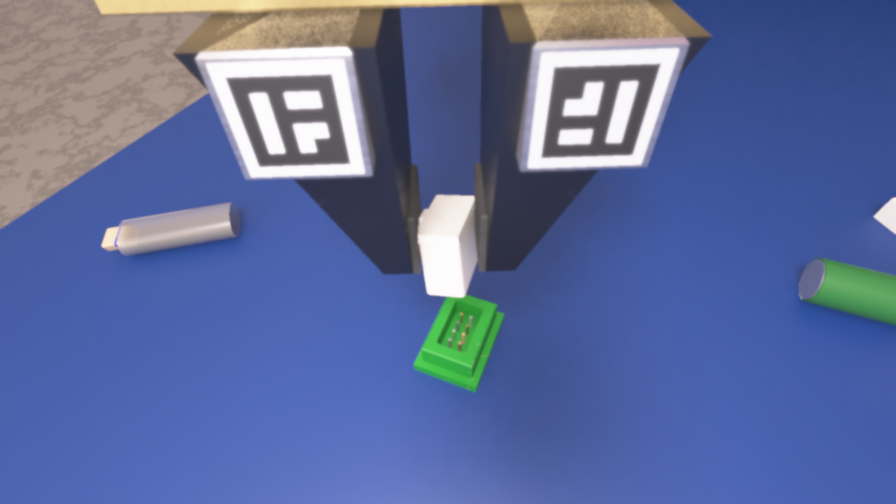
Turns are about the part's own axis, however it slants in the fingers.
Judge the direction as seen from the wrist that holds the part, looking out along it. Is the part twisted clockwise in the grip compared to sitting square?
Yes
